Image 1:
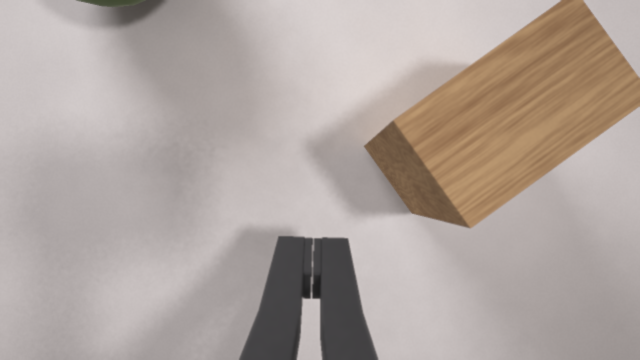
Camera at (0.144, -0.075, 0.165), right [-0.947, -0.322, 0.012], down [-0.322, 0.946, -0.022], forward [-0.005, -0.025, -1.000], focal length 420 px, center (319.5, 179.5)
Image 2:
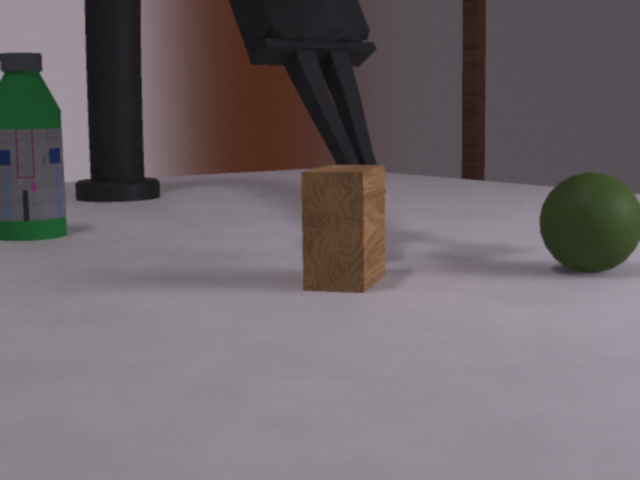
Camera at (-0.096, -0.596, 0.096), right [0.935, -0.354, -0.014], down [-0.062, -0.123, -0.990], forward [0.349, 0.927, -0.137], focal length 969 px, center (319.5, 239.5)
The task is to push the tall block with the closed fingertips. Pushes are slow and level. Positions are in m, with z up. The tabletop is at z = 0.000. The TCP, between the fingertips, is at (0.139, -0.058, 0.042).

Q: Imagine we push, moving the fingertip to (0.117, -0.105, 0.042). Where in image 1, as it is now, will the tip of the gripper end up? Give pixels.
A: (434, 121)

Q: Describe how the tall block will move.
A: It slides, and turns clockwise by about 15° (seen from above).
